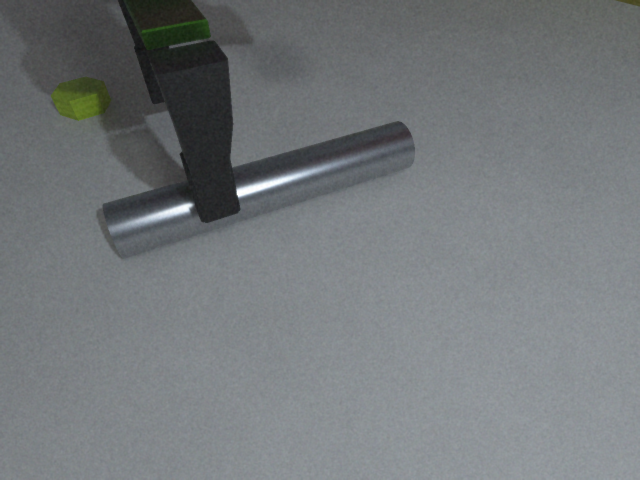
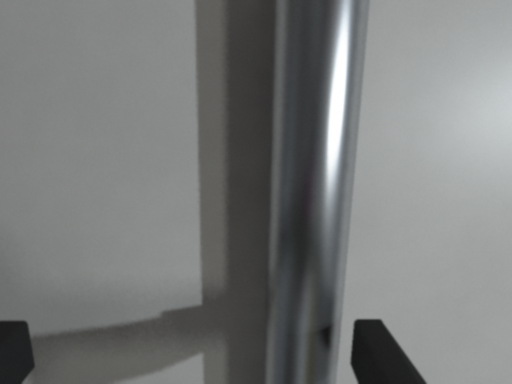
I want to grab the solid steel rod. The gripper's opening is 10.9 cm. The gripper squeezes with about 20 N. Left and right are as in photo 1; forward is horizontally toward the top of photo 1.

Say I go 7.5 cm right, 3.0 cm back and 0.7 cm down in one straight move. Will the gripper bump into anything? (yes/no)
no
